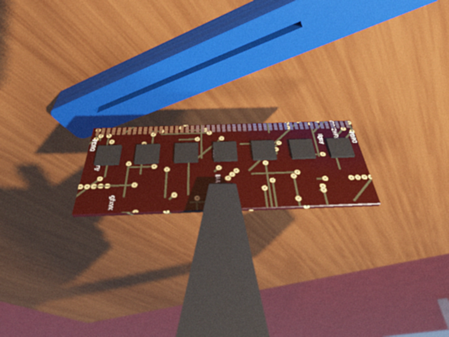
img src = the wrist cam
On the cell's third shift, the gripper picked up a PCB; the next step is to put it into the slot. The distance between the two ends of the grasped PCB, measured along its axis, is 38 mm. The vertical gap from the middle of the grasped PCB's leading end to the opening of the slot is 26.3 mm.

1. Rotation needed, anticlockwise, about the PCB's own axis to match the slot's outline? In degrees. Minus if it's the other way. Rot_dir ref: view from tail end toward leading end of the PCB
25.7

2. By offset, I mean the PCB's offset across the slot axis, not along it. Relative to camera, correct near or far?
Near

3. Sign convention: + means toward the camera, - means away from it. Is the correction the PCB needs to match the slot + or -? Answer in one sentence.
The correction is +.

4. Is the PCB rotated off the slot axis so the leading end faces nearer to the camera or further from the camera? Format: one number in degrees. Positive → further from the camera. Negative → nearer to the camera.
-1.1

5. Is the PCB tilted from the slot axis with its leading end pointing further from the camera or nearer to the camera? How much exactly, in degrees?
1.1° nearer

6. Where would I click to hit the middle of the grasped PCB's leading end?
[223, 125]

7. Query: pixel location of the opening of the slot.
[185, 72]

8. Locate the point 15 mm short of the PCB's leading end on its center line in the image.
[224, 155]

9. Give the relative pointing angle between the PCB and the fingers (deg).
2.7

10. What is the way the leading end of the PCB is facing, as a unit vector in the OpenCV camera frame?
[-0.04, -0.81, 0.59]

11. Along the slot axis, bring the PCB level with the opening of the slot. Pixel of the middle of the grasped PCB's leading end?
[223, 82]

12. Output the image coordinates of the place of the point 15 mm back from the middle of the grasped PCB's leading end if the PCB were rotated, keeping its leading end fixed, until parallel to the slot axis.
[223, 154]
